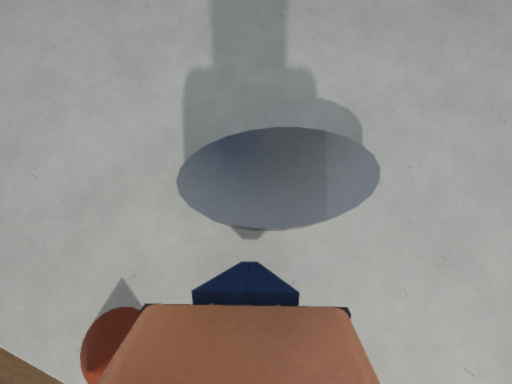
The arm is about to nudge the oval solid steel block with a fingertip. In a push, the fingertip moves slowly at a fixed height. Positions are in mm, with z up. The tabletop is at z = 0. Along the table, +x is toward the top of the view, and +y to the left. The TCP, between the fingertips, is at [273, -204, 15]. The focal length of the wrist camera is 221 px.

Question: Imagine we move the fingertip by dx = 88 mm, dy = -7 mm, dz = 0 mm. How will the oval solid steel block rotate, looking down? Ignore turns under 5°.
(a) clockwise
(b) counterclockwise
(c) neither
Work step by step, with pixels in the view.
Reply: The push goes from [249, 265] to [258, 156].
In the view, it goes mostly up.
The center of mass is at [276, 180].
The push's line passes left of the center of mass.
Pushing up, left of the center of mass, turns it clockwise.
Answer: a
